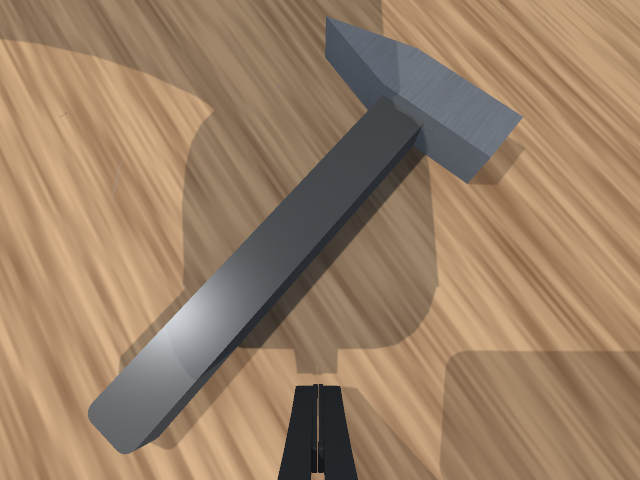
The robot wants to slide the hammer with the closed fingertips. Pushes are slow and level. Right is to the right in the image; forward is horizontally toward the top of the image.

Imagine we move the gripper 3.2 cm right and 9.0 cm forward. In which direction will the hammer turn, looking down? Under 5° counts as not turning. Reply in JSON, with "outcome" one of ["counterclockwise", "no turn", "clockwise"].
{"outcome": "clockwise"}
